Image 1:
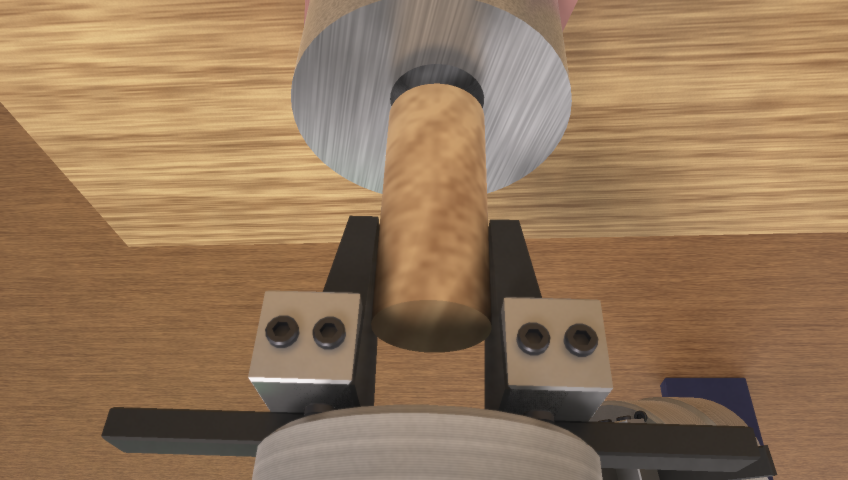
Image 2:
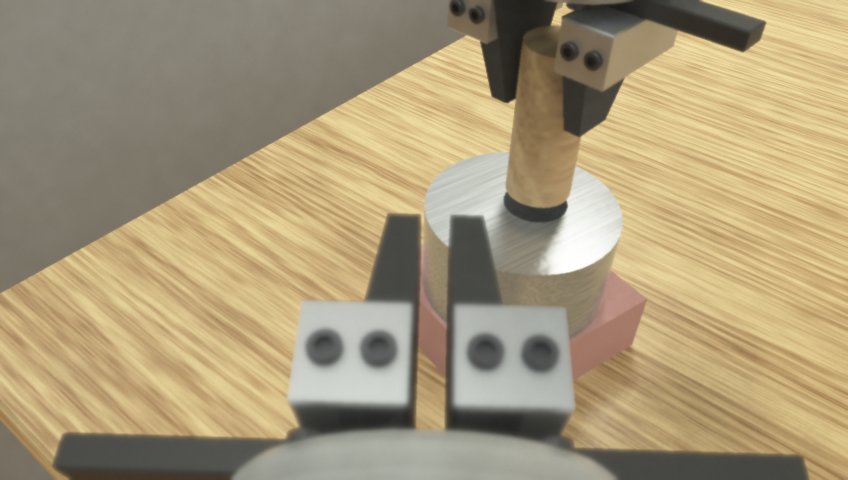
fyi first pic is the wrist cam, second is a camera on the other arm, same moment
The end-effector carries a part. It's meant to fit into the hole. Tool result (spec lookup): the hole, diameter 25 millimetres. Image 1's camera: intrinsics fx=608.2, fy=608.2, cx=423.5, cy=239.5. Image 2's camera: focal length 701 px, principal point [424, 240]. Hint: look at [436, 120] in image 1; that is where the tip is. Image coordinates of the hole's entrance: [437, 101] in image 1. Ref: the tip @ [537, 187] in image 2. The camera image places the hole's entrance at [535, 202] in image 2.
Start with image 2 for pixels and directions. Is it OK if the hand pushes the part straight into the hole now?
Yes. It's lined up and straight, so slide it straight in.
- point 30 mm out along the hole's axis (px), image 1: [434, 190]
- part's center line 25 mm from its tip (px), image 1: [434, 196]
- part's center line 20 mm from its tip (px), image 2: [544, 143]
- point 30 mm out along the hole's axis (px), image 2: [545, 136]
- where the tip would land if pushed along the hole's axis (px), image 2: [535, 202]
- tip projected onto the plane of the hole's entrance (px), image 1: [437, 101]
